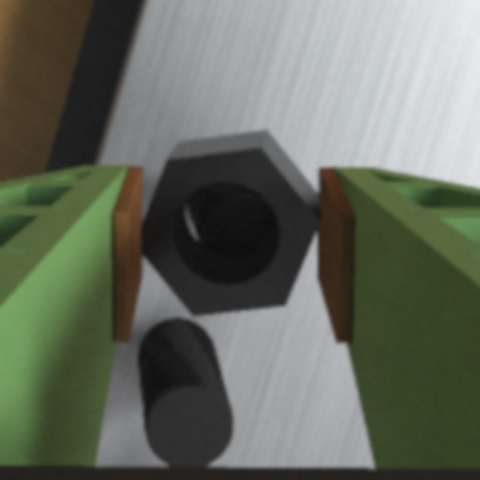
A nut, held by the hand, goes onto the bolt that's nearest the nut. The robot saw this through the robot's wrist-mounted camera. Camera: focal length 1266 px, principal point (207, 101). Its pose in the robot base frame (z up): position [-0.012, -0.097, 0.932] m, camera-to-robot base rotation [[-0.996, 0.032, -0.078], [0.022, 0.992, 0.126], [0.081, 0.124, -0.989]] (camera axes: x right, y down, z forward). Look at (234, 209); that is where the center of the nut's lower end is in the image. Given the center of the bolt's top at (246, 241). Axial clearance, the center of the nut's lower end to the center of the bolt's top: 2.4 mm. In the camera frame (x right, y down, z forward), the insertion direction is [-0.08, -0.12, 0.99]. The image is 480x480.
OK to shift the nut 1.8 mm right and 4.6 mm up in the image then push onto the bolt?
Not yet. That move goes the wrong way. Tilt the nut's back end 11.4° right and 3.6° up in the image, pivoting on its leading end. Move the nut 1.8 mm right and 4.6 mm down in the image. Then push it straight on.
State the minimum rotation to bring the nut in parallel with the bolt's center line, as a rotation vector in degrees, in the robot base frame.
[3, -11, 0]
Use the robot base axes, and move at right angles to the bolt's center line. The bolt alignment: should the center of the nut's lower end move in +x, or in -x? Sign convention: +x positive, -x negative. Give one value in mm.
-1.7
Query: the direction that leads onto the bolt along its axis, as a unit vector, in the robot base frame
[0.00, 0.00, -1.00]
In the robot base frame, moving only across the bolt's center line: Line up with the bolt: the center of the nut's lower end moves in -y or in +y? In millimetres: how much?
+y, 4.6 mm
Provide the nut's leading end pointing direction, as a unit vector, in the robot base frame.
[-0.20, -0.06, -0.98]
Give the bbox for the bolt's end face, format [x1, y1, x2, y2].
[201, 197, 291, 285]
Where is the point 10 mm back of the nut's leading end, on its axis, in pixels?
(226, 232)
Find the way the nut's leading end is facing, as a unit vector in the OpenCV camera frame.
[0.12, -0.19, 0.98]
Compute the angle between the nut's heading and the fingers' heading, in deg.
7.0°
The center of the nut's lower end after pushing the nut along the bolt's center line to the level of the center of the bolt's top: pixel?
(232, 206)
